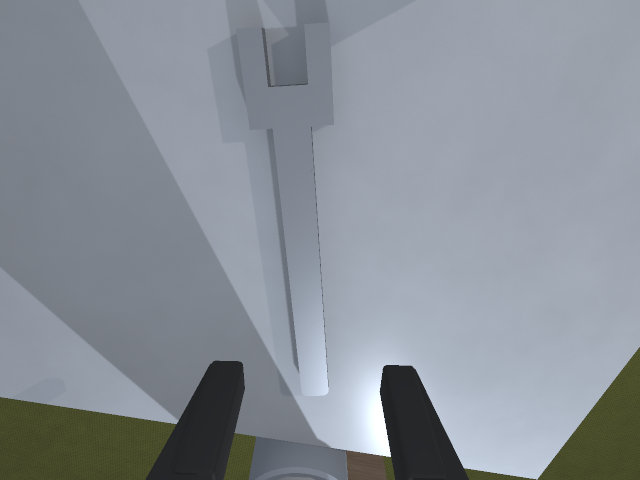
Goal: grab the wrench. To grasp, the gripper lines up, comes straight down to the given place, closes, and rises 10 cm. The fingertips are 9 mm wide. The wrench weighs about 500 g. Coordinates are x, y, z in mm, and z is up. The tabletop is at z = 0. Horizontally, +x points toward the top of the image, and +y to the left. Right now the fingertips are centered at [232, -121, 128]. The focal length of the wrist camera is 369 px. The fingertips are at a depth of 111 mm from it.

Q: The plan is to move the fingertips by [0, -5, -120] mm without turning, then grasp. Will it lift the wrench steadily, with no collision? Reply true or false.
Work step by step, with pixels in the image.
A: Open fingertips: [290, 221] and [359, 223]
Their height above the table: 8 mm
Way in: a finger hits the wrench at [288, 232].
Answer: false
